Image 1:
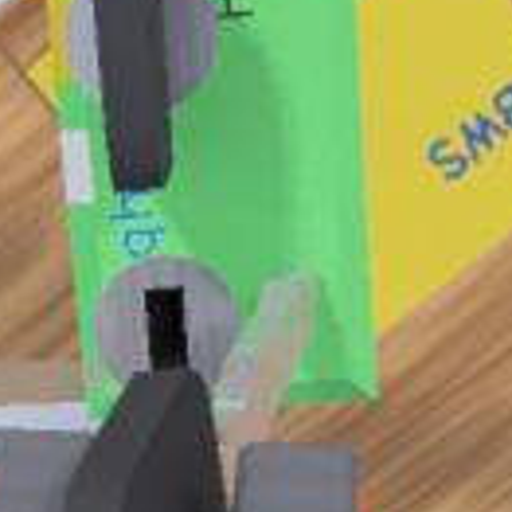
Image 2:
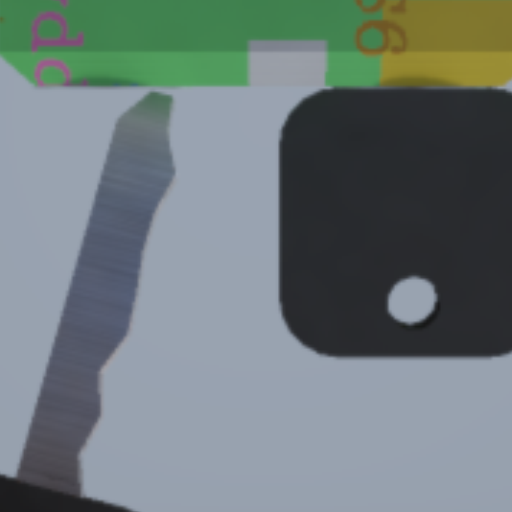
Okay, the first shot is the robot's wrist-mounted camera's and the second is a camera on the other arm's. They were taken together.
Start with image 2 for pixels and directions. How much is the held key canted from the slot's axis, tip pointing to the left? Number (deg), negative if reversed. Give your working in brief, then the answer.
Tip at x=163, y=96
30 mm back along its center line: x=65, y=447
If it were straight, that would be at x=163, y=449
The difference has a component of 96.7 px to the left
At about 12.13 px/mm, that's 96.7 / 12.13 = 8.0 mm
Its tail end leans asin(8.0 / 30) = 15° that way, so its tip points to the right
So: -15

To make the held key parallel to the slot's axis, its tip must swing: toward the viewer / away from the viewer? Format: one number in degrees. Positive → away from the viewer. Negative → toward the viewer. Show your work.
If it were straight, the held key would be seen about 90° from end-on
It's seen about 78° from end-on
Its tail end leans 90 - 78 = 12° toward the viewer, so its tip points away from the viewer
So: -12

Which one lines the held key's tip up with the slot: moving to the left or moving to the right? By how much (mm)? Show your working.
Tip at x=163, y=96, slot at x=112, y=86
Gap along the axis ≈ 0.9 mm
Pushed straight in, it lands at x=163, y=86
Its miss has a component of 51.1 px to the right
Scale that way ≈ 12.37 px/mm
Offset = 51.1 / 12.37 = 4.1 mm
So: 4.1 mm left

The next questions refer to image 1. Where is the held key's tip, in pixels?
x=301, y=280

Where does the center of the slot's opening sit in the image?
x=166, y=329

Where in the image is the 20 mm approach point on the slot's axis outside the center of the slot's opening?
x=152, y=378

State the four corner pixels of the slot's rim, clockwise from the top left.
x=143, y=289, x=182, y=285, x=189, y=368, x=150, y=371

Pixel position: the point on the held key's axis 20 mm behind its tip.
x=245, y=394

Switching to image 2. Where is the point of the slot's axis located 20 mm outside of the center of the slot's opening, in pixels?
x=112, y=343

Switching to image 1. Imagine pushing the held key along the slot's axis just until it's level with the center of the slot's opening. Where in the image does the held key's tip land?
x=301, y=278
